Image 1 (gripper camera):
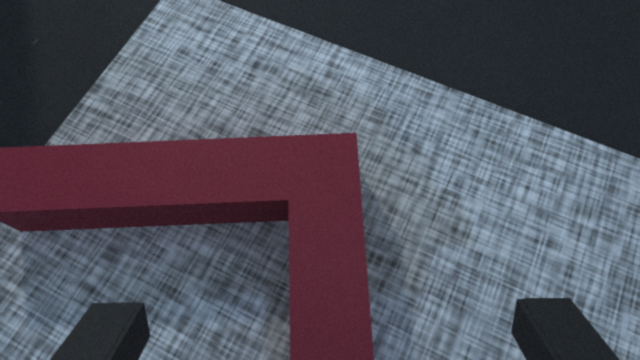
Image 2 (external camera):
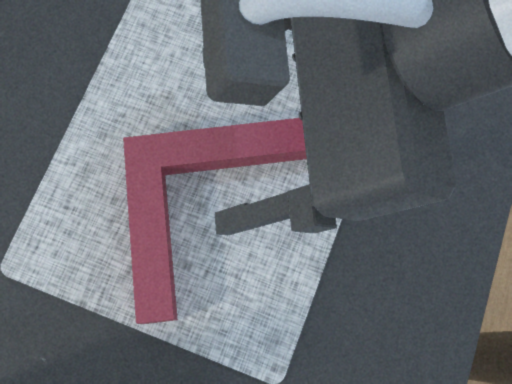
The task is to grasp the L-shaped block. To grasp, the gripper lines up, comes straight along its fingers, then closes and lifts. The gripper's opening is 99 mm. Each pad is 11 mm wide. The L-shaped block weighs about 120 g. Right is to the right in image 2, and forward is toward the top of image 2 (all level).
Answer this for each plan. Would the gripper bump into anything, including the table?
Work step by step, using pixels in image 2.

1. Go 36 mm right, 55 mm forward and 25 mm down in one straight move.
Path of the gripper's tip: [215, 139] to [269, 78]
Height above the table: 30 mm to 6 mm
After 54 mm, a finger hits the L-shaped block at [259, 157].
Answer: Yes.
